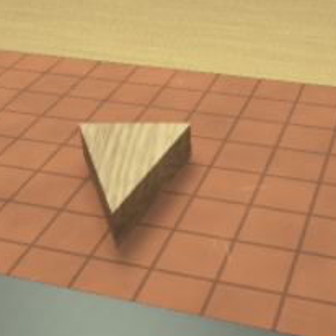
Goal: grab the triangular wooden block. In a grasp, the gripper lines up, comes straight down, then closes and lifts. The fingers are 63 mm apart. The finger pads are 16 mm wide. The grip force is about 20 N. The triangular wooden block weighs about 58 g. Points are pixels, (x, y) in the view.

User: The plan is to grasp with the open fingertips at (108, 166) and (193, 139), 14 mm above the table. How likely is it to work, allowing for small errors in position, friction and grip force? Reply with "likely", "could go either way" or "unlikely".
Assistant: unlikely
